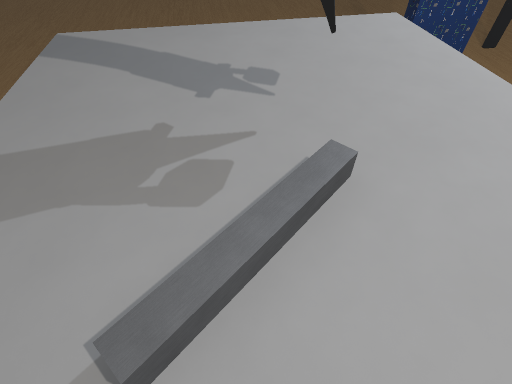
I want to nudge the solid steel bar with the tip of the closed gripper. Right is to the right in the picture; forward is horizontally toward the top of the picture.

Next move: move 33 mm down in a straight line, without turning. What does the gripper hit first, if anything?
Nothing
